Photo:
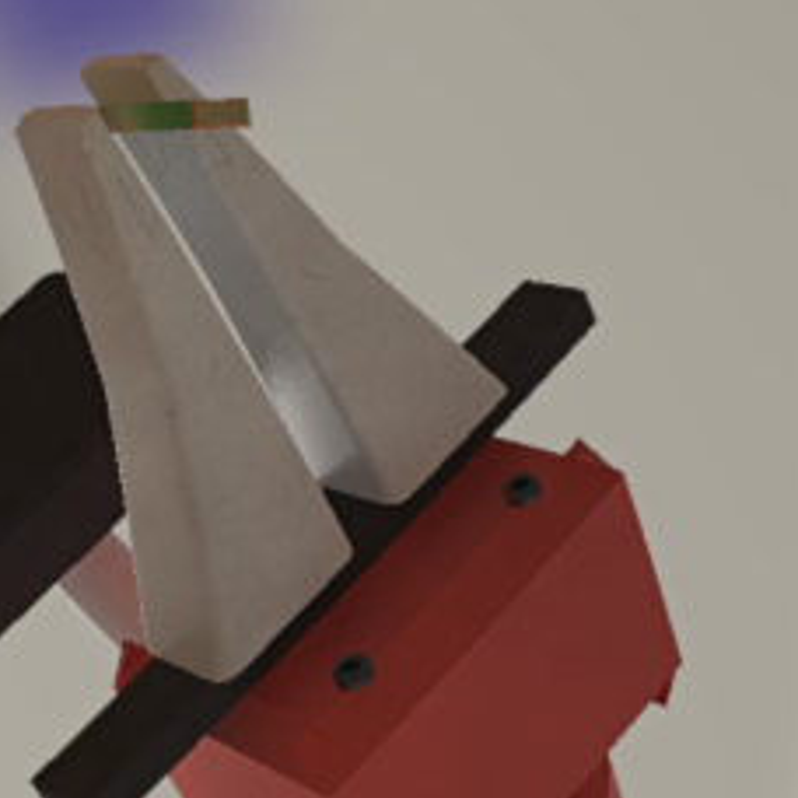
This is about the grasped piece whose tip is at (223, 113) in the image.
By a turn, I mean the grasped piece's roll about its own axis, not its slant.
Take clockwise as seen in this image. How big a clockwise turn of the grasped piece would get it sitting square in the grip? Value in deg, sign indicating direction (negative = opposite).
-31

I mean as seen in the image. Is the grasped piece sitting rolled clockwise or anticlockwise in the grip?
Clockwise

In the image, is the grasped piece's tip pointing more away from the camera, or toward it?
Toward

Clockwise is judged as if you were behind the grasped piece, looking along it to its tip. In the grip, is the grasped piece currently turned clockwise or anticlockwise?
Anticlockwise

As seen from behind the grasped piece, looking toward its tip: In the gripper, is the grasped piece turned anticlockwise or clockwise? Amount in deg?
Anticlockwise, 31°
